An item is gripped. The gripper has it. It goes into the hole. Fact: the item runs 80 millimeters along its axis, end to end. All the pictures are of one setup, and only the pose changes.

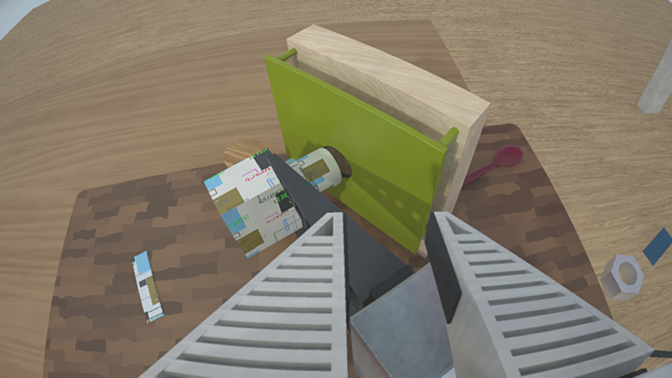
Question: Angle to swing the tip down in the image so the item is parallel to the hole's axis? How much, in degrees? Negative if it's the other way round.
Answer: -12.1
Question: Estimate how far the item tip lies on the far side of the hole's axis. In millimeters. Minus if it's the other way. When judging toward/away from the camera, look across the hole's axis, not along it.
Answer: -1.7
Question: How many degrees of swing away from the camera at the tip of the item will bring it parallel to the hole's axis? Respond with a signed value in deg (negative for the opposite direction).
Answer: +7.7

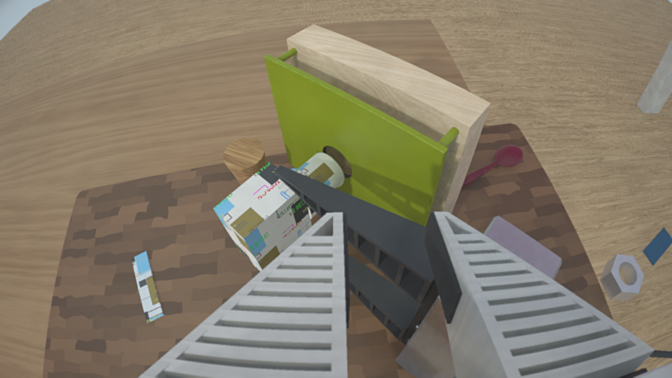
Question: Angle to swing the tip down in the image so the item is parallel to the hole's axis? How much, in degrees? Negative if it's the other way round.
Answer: 0.0
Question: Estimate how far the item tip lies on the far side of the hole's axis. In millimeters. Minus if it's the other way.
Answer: 0.0
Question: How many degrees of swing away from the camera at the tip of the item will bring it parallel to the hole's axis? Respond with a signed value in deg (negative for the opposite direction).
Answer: 0.0

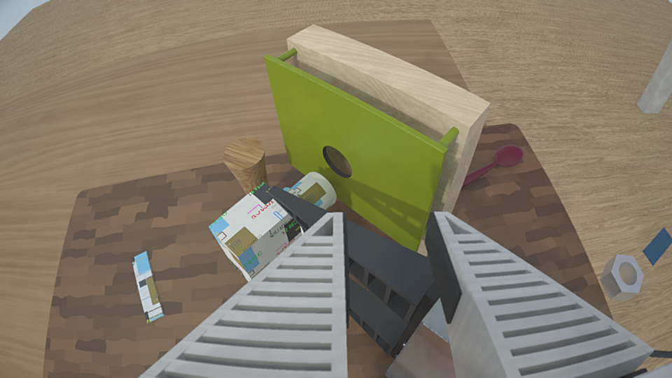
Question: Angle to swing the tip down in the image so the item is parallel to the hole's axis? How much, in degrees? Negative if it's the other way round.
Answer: -0.9
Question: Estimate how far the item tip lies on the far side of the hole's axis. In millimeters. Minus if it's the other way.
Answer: +10.1
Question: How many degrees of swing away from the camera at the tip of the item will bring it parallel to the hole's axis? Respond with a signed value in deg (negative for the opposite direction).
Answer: -1.5

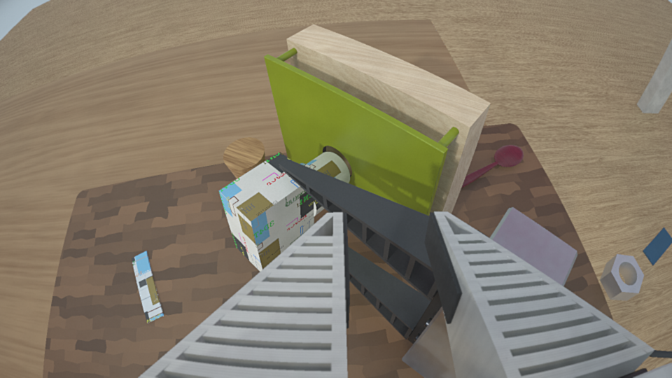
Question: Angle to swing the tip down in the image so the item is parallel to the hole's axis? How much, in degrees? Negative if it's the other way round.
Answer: -5.0
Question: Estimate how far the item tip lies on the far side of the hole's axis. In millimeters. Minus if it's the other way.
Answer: -1.8
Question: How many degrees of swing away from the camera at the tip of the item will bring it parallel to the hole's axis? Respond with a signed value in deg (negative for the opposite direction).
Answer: -7.2
